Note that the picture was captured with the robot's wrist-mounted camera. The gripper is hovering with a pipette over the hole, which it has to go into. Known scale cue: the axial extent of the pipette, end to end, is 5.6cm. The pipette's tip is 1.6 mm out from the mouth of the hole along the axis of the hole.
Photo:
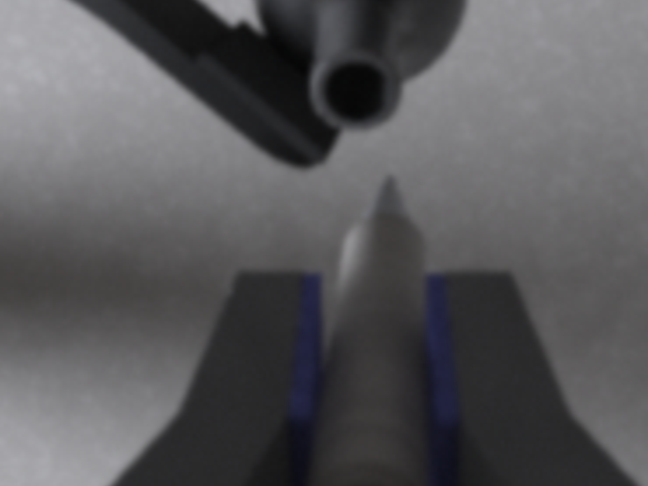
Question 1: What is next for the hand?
Swing the pipette's rear end 2 degrees to the right and 7 degrees further from the camera, pivoting on its tip. Move the pipette 0.39 cm to the left and 1.04 cm nearer to the camera. Then push it straight in.
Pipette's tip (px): (390, 180)
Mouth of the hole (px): (356, 91)
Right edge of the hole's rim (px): (390, 91)
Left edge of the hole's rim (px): (323, 91)
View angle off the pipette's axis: 22 degrees
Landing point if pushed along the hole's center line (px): (390, 173)
